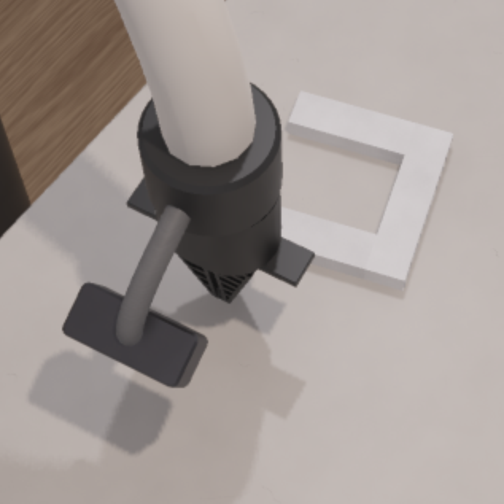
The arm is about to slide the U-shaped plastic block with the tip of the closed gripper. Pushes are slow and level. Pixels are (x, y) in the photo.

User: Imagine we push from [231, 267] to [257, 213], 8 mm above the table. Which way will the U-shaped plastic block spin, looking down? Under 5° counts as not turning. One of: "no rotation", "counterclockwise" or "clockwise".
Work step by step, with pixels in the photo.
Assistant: In the photo, it goes mostly up.
The center of mass is at [363, 191].
The push's line passes left of the center of mass.
Pushing up, left of the center of mass, turns it clockwise.
Answer: clockwise
